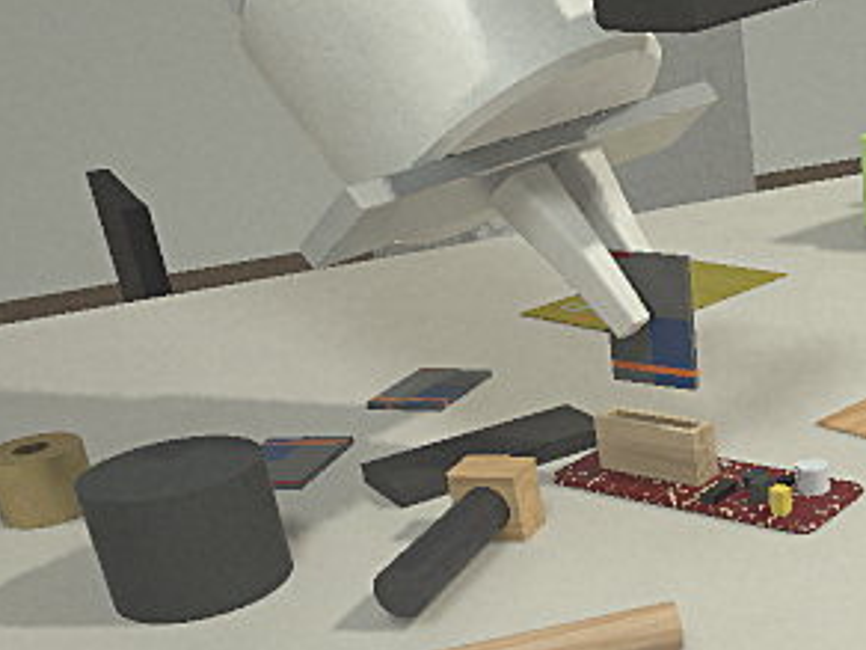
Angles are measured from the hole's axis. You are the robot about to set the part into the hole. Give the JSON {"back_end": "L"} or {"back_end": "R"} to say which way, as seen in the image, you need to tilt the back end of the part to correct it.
{"back_end": "L"}

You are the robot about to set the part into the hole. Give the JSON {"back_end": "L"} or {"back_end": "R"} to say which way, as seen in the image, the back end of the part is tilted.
{"back_end": "R"}

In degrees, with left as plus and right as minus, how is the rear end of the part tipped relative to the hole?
-2°

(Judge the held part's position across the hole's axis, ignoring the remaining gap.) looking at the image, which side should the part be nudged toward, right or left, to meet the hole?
left

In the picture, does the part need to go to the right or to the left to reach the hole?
It needs to go to the left.

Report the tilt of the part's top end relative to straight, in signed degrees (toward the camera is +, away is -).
-3°
